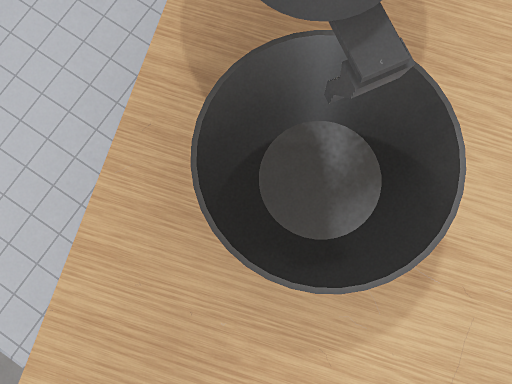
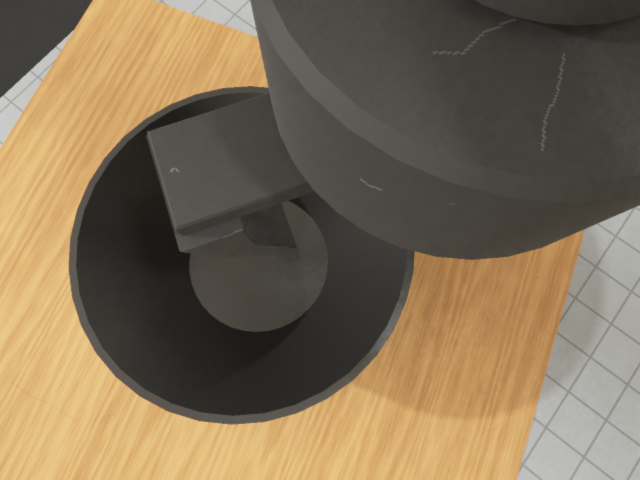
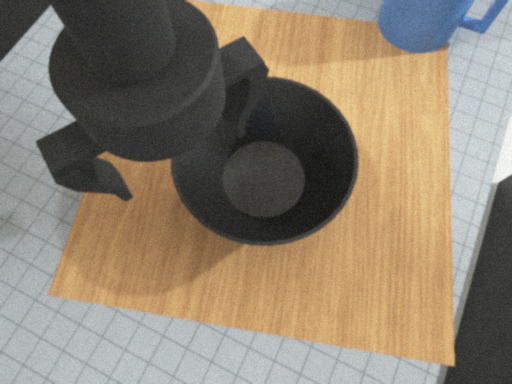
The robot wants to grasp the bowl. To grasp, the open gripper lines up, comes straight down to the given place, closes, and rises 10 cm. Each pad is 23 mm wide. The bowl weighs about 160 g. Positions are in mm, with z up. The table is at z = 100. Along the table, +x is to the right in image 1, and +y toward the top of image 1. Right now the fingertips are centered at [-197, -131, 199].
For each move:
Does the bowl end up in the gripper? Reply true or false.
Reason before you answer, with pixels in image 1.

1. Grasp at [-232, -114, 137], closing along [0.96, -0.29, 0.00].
Open fingertips: [184, 24] and [311, 58]
Their height above the table: 37 mm
Way in: a finger hits the bowl at [328, 31].
Answer: false
